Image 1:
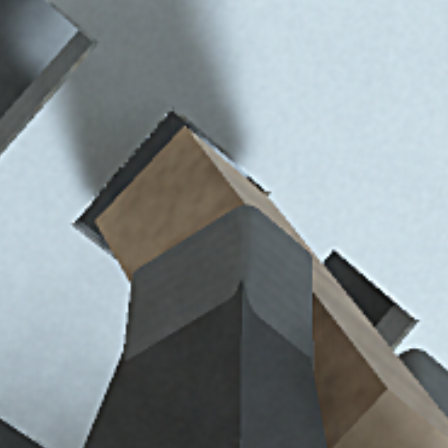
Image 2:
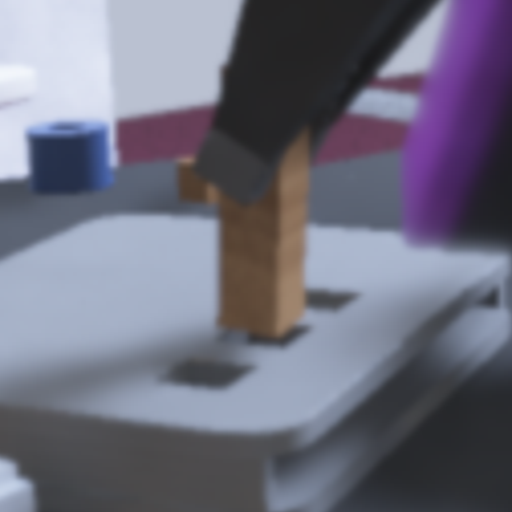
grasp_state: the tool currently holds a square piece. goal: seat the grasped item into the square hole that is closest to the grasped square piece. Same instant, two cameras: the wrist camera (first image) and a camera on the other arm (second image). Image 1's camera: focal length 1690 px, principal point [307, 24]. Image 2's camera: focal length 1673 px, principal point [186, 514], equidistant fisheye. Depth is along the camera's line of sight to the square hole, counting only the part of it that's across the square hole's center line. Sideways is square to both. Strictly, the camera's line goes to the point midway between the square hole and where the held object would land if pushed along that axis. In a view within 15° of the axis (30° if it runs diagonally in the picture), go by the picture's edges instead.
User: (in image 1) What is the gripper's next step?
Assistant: Swing the square piece's rear end 5° to the right, pivoting on its tip. Then push it straight in.

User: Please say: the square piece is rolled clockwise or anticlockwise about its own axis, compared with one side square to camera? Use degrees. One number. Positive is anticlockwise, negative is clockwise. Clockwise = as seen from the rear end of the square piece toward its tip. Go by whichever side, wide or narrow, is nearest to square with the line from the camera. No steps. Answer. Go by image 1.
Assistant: 14
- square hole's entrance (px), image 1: [173, 207]
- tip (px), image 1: [184, 209]
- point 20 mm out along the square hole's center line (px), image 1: [267, 303]
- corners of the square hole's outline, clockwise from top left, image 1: [173, 111], [267, 192], [174, 300], [75, 223]
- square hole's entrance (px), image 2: [264, 333]
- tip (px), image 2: [260, 321]
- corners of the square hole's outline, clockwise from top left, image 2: [214, 340], [246, 320], [313, 326], [283, 348]
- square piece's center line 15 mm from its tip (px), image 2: [262, 236]
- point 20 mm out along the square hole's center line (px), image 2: [260, 217]
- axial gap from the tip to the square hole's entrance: 2.2 mm
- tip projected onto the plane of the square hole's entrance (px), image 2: [260, 334]
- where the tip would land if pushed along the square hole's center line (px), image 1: [175, 200]
